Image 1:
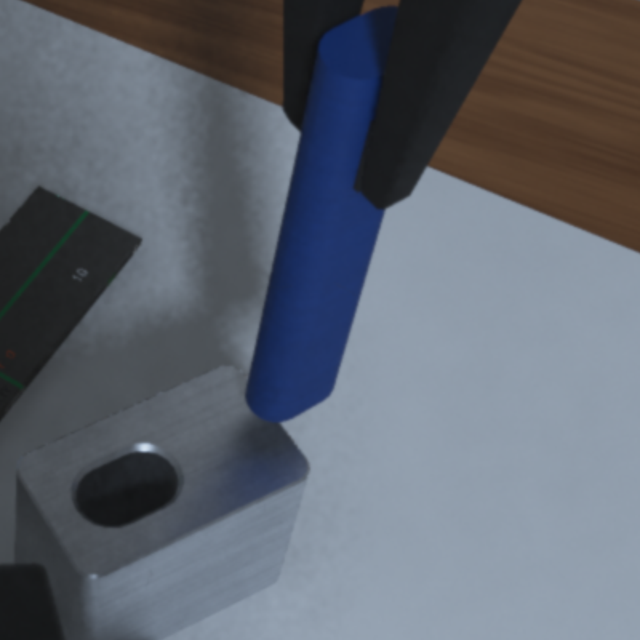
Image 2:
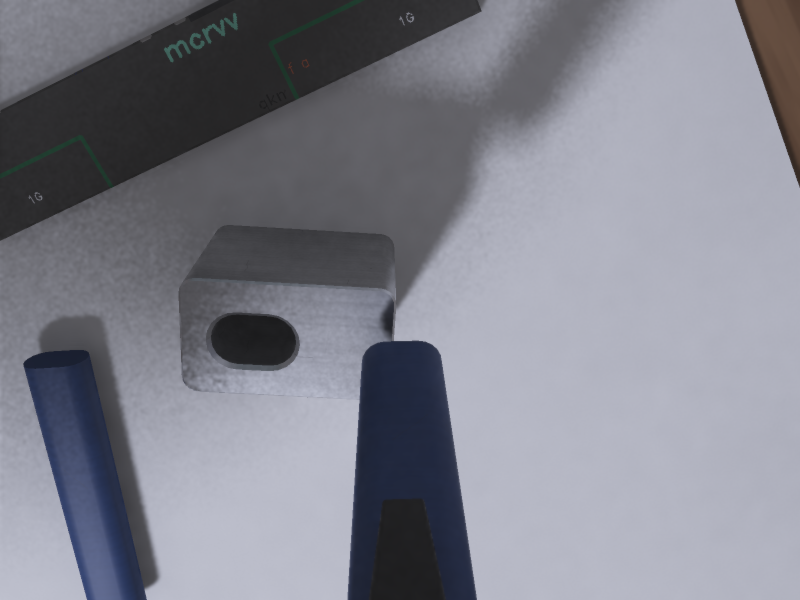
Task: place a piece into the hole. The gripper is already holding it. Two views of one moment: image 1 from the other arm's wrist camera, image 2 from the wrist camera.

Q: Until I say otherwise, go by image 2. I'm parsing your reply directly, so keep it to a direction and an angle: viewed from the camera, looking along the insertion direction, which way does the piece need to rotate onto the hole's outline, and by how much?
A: clockwise 5°
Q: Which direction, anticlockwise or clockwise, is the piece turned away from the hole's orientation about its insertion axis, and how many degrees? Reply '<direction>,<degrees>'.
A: anticlockwise,5
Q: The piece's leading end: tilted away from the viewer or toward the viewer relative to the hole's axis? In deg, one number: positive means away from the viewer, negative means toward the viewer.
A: 0
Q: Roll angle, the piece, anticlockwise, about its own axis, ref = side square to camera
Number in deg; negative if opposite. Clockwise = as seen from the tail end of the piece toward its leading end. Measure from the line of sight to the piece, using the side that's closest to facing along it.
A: -1
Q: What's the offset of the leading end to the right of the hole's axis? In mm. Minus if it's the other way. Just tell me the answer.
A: 35.5
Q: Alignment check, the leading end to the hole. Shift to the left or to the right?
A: Left
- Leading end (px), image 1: (289, 388)
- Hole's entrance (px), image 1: (127, 485)
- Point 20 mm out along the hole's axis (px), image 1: (134, 429)
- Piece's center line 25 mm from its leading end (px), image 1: (309, 312)
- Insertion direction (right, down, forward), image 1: [0.00, 0.58, 0.81]
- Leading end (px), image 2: (401, 363)
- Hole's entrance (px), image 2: (252, 342)
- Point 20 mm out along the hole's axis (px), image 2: (238, 381)
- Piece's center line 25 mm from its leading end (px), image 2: (404, 418)
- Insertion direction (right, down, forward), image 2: [-0.02, -0.38, 0.93]
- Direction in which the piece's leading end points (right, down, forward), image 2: [-0.02, -0.38, 0.93]
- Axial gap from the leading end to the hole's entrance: 7.7 mm
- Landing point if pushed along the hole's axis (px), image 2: (401, 348)
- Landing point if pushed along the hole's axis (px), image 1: (284, 410)
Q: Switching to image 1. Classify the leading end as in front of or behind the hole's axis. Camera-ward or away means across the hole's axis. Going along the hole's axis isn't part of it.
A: Behind
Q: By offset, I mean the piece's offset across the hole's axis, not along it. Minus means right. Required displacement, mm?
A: 26.8 mm
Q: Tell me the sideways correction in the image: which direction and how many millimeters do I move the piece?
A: Left, 26.8 mm
